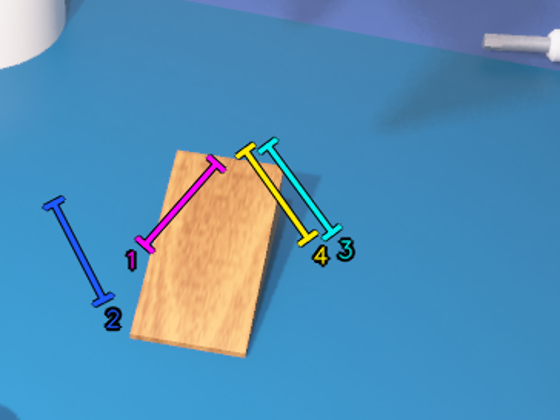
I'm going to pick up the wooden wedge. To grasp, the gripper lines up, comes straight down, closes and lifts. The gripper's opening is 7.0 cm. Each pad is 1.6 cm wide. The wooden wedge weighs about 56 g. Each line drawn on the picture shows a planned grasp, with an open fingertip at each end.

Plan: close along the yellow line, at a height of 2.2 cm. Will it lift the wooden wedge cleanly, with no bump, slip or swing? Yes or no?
No
